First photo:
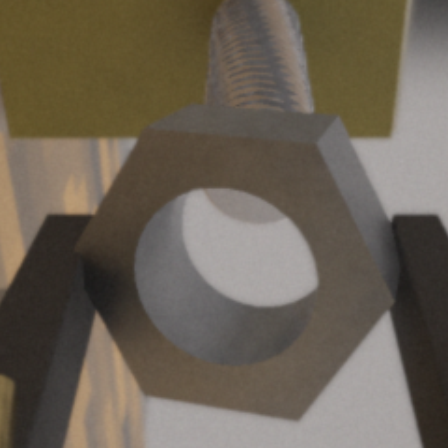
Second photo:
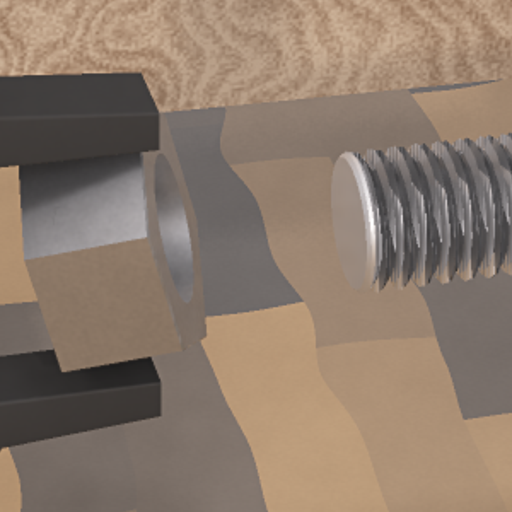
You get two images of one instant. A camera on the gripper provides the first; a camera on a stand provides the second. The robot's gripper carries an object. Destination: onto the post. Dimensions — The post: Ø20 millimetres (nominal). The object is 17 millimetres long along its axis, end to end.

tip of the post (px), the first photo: (261, 176)
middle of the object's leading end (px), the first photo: (258, 231)
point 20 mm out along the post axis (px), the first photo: (263, 252)
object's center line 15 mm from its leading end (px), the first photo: (228, 273)
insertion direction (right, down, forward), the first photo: [0.00, -0.55, 0.84]
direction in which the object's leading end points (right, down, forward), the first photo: [0.25, -0.28, 0.93]
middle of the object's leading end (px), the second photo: (174, 228)
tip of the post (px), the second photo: (348, 223)
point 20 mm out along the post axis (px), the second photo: (205, 240)
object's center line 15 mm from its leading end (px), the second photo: (68, 247)
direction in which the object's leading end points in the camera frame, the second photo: [0.97, -0.18, -0.18]
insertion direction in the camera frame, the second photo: [0.97, -0.12, 0.20]
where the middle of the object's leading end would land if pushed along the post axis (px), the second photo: (337, 208)
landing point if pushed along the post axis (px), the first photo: (256, 145)
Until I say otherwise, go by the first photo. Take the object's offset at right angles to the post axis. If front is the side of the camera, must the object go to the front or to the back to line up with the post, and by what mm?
To the back, 5.6 mm.
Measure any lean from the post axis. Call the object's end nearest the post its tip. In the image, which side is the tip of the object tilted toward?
Right
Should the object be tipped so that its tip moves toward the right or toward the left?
Its tip should move toward the left.
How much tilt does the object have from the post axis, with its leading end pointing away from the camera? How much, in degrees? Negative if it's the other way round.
17
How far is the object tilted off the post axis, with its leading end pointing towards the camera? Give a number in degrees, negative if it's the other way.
-17
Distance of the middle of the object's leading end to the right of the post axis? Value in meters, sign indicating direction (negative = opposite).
-0.0006
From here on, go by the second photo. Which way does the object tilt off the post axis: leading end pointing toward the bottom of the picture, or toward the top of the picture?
up
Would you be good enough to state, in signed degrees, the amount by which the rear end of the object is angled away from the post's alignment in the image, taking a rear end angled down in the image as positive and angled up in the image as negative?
+4°
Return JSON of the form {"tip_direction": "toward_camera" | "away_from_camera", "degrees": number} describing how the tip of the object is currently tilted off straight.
{"tip_direction": "toward_camera", "degrees": 22}
